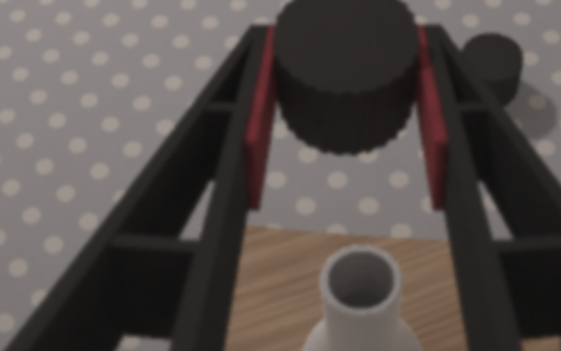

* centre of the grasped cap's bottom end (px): (346, 99)
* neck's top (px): (361, 279)
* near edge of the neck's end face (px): (362, 316)
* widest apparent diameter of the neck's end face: 82 px
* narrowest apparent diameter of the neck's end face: 71 px
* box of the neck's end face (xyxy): [319, 244, 402, 316]
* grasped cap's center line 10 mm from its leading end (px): (346, 50)
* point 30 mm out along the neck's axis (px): (359, 175)
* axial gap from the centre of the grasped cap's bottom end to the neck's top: 30.6 mm
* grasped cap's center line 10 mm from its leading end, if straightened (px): (344, 48)
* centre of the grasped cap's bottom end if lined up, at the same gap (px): (359, 173)
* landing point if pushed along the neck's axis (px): (350, 215)
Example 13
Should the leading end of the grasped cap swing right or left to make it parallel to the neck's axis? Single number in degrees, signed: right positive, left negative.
1
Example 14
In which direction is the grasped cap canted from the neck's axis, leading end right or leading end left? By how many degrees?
left, 1°
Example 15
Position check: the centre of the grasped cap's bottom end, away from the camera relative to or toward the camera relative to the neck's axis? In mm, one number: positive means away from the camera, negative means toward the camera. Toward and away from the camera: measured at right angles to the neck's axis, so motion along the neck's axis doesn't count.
11.0
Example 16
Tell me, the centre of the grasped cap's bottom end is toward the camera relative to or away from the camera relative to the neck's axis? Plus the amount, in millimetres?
away, 11.0 mm
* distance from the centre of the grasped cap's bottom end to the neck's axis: 11.1 mm
